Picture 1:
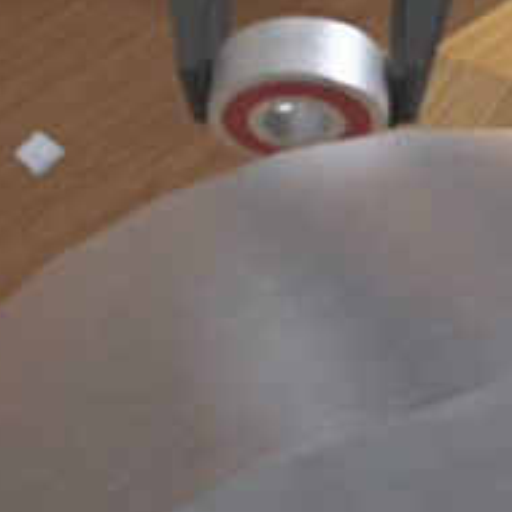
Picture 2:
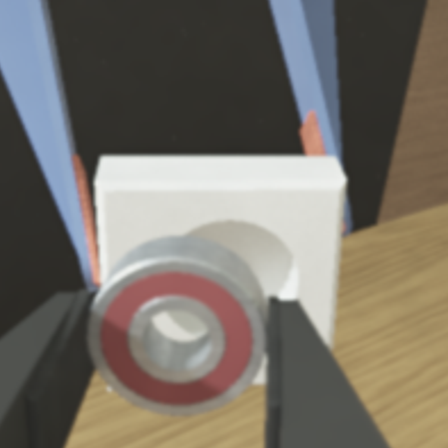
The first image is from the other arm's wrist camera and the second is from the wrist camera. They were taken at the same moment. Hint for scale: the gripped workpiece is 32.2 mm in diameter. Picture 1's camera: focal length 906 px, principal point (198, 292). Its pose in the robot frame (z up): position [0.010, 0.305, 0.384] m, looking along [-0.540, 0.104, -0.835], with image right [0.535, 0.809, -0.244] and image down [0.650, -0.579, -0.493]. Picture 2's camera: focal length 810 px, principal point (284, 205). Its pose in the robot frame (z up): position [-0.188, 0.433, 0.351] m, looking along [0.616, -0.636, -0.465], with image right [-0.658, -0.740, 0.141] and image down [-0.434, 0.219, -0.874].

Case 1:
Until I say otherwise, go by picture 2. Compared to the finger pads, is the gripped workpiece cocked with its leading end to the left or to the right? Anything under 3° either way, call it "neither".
neither

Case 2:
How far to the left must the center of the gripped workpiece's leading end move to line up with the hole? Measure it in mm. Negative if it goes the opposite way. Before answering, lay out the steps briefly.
Leading end at (183, 312), hole at (228, 283)
Gap along the axis ≈ 29.9 mm
Pushed straight in, it lands at (182, 242)
Its miss has a component of 43.0 px to the left
Scale that way ≈ 4.4 px/mm
Offset = 43.0 / 4.4 = 9.8 mm
Final answer: -9.8

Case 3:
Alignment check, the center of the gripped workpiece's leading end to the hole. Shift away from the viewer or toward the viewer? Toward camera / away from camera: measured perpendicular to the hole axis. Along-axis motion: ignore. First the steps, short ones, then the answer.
Picture 2: leading end at (183, 312), hole at (228, 283)
Picture 1: leading end at (296, 123), hole at (247, 301)
Let g be the gap along the axis, d the offset away from picture 2's camera, and s the offset to the right in picture 2
s ≈ -9.8 mm
In picture 2 it looks 4.6 mm out along the axis: 0.5 g + 0.87 d + 0.04 s = 4.6
In picture 1 it looks 32.1 mm out along the axis: 0.91 g - 0.42 d - 0.02 s = 32.1
Solving: g = 29.8 mm, d = -11.4 mm
Final answer: away

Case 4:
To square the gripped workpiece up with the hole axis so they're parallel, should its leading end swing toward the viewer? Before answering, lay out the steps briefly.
If it were straight, the gripped workpiece would be seen about 32° from end-on
It's seen about 28° from end-on
Its rear end leans 32 - 28 = 4° toward the viewer, so its leading end points away from the viewer
Final answer: yes

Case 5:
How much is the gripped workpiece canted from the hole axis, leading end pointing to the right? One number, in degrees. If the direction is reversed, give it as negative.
+6

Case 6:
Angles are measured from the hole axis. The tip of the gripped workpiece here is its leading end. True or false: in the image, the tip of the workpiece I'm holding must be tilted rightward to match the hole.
False
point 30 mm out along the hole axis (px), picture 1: (245, 161)
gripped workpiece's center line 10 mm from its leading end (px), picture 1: (300, 76)
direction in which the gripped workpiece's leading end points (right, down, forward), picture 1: [-0.11, 0.93, -0.35]
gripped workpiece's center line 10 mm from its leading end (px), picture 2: (177, 338)
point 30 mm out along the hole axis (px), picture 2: (236, 357)
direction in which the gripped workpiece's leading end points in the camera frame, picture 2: [-0.01, -0.34, 0.94]
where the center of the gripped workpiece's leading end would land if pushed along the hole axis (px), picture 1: (302, 271)

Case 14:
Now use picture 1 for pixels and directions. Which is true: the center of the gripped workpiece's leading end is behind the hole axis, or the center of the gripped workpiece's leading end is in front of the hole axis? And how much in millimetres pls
11.5 mm in front

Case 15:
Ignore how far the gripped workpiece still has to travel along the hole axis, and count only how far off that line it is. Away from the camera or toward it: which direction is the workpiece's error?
Toward the camera.
